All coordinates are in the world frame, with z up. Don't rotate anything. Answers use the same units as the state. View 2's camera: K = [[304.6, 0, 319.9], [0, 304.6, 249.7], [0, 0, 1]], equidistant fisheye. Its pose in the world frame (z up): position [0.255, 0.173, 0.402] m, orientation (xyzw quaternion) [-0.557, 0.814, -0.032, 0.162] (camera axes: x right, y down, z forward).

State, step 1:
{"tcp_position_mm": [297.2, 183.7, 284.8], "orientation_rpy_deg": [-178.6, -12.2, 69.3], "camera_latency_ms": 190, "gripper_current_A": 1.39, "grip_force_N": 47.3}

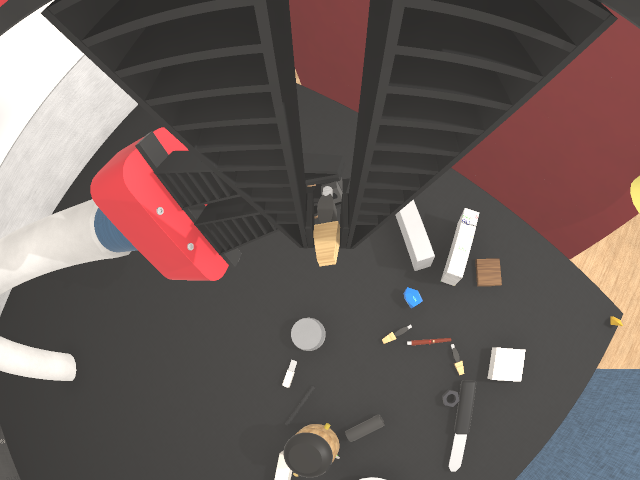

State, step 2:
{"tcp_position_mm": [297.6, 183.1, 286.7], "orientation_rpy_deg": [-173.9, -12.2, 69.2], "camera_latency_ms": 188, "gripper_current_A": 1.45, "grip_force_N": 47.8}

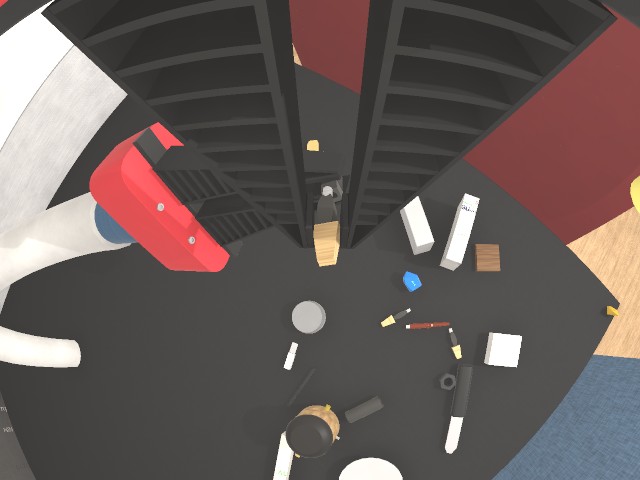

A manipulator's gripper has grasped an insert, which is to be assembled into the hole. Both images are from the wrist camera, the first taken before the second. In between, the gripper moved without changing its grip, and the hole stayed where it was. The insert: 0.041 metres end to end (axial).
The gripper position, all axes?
[297.6, 183.1, 286.7]
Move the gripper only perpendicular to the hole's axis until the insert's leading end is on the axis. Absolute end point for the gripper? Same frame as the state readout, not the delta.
[295.0, 182.9, 281.4]
